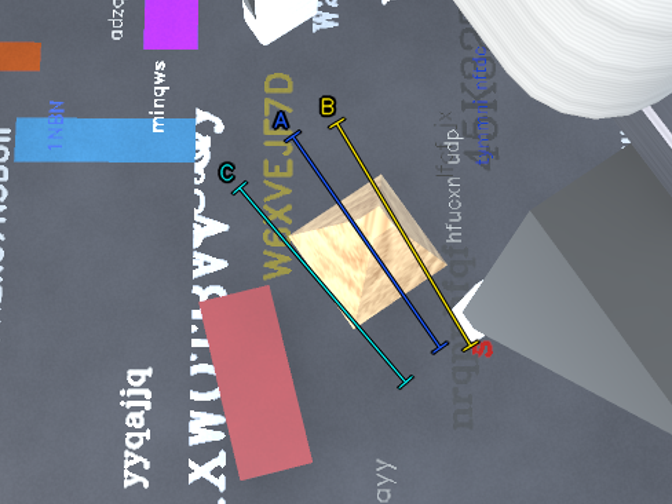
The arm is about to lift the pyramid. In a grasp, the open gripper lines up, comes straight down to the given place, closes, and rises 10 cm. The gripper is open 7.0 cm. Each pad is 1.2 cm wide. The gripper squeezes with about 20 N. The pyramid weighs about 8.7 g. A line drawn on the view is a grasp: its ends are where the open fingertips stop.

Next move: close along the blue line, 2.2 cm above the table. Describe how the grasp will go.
It's held firmly, and lifts cleanly.
